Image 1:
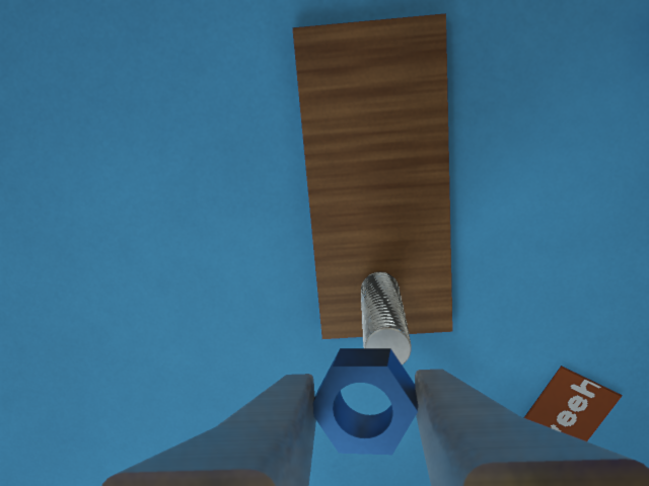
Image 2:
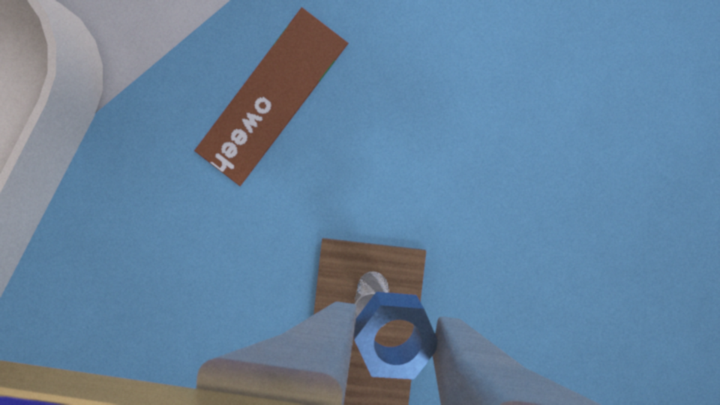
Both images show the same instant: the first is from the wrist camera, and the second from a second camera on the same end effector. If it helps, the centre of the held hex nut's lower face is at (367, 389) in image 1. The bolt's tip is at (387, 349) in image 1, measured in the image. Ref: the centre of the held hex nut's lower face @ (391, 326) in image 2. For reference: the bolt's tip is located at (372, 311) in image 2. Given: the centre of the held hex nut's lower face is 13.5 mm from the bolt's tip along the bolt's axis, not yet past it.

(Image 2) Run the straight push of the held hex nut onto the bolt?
Not yet. Swing the held hex nut's back end 6.7° left and 7.8° up in the image, pivoting on its leading end. Move the held hex nut 5 mm left. Then slide it straight on.
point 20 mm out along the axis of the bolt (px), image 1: (395, 405)
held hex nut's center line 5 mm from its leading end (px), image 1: (364, 401)
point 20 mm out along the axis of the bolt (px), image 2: (371, 334)
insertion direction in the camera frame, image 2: [0.03, -0.03, 1.00]
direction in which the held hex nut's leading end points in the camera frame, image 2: [-0.09, -0.16, 0.98]
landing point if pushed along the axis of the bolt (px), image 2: (389, 311)
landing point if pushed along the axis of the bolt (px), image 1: (365, 353)
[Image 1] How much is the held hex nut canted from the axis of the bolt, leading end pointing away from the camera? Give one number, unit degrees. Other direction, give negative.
7.3
